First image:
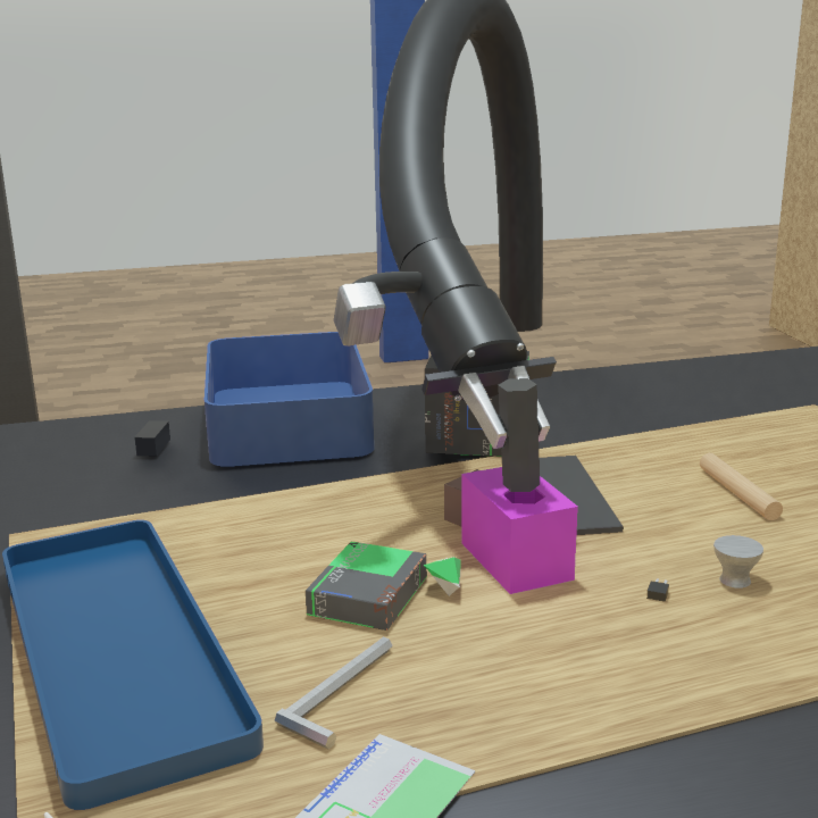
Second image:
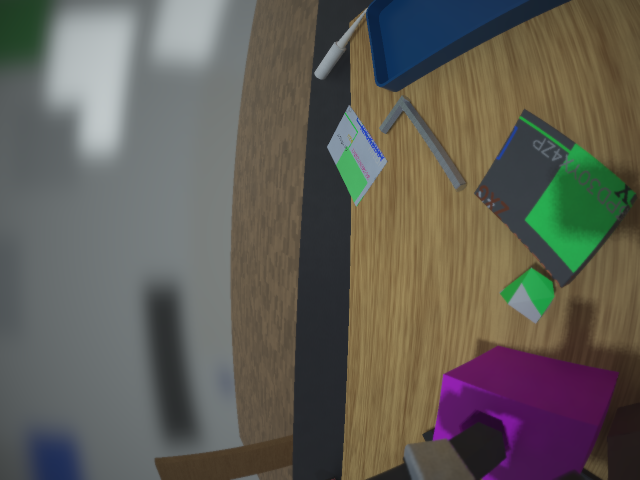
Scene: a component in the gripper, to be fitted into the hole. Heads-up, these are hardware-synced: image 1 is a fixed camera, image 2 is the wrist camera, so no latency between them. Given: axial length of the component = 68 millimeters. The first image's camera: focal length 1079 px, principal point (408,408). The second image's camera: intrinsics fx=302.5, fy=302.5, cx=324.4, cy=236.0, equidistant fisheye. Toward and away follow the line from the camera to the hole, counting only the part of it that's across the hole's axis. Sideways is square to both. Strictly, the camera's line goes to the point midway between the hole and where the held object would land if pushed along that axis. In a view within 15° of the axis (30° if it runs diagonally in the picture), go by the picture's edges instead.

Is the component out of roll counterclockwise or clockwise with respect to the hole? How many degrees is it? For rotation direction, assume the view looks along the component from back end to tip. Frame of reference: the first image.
0 deg

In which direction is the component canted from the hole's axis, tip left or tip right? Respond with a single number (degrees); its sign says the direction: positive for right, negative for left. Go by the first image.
3

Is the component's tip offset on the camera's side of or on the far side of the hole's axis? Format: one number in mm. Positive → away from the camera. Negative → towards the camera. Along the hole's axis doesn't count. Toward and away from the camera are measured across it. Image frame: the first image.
4

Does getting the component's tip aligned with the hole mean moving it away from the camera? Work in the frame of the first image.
no

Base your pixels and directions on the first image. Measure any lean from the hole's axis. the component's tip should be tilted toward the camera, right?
yes

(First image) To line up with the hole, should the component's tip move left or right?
right

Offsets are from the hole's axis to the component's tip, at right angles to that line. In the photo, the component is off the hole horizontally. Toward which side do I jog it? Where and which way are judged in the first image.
The right side
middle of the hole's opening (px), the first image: (524,495)
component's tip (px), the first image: (521,484)
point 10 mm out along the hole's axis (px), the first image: (524,480)
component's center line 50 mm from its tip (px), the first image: (518,411)
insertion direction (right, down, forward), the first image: [0.02, 0.94, 0.35]
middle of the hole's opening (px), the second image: (483,436)
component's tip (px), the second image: (483,446)
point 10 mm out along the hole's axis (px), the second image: (469,447)
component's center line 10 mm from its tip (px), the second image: (469,457)
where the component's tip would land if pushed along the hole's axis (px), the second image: (490,440)
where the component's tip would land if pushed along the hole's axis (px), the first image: (521,492)
